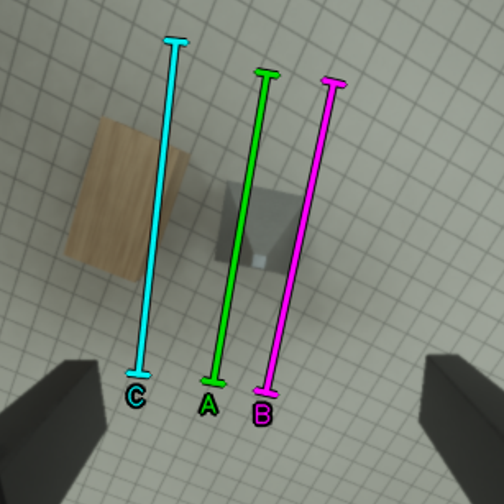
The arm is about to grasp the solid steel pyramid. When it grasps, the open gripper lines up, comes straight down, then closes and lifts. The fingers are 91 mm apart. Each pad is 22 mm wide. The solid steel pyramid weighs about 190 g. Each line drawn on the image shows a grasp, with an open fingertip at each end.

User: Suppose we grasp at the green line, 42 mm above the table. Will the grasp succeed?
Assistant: Yes
